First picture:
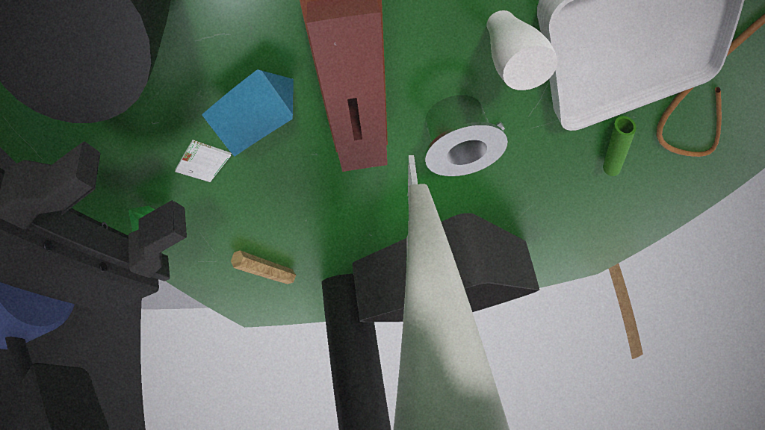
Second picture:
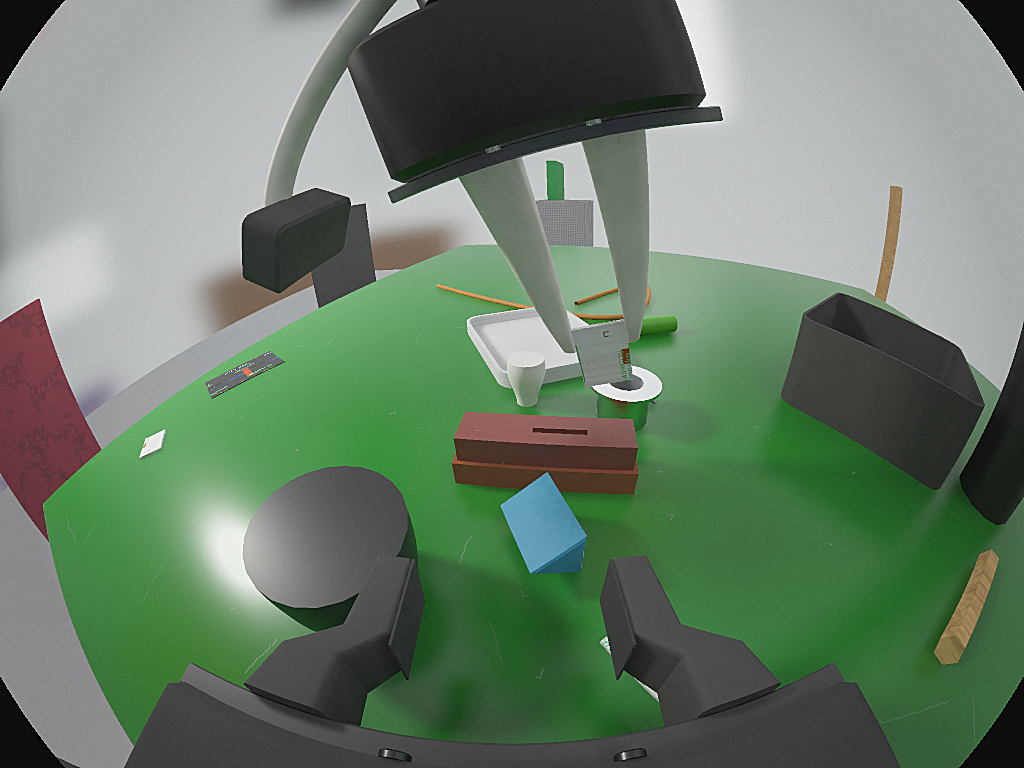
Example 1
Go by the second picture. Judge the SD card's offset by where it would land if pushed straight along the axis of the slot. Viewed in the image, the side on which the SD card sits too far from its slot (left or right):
Right
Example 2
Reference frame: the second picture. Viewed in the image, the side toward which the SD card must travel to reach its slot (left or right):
Left
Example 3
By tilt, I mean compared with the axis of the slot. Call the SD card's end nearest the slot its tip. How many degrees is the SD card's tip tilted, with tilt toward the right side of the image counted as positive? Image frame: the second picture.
14.0°
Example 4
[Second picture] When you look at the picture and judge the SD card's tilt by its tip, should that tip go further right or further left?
The tip should go further left.
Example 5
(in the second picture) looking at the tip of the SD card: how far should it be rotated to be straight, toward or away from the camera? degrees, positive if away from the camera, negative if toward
-7.5°
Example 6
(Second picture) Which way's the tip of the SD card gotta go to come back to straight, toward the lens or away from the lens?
Toward
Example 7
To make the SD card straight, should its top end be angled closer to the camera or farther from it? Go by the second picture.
It should be angled farther from the camera.
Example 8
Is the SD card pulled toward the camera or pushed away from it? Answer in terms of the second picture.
pushed
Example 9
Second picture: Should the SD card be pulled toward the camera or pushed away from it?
pulled
